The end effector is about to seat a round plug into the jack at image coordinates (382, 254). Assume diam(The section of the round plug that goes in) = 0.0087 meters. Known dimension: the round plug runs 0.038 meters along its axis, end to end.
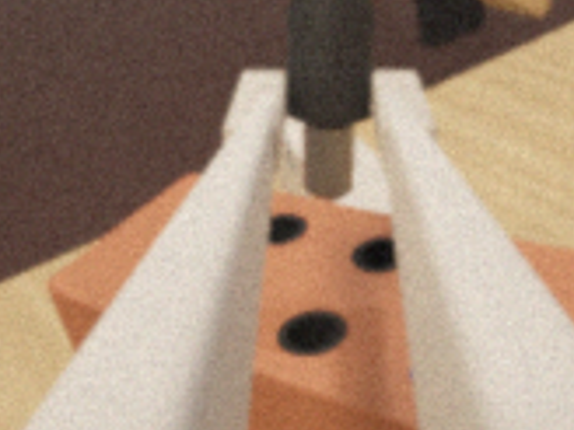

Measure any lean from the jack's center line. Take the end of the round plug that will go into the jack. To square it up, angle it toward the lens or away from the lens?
Away from the lens

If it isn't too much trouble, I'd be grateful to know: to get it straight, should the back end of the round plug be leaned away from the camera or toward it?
Toward

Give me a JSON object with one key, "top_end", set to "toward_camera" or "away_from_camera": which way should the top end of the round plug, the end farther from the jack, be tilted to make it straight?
{"top_end": "toward_camera"}

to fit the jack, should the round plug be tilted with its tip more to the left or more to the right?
right

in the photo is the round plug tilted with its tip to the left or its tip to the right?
left

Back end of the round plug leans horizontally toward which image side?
Right

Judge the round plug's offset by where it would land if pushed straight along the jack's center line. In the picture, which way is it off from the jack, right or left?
left

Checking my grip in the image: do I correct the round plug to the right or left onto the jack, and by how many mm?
Right, 8 mm

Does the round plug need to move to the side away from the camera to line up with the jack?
Yes

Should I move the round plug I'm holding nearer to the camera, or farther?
I should move it farther.

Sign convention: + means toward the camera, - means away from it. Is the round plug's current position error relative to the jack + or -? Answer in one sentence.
The error is +.
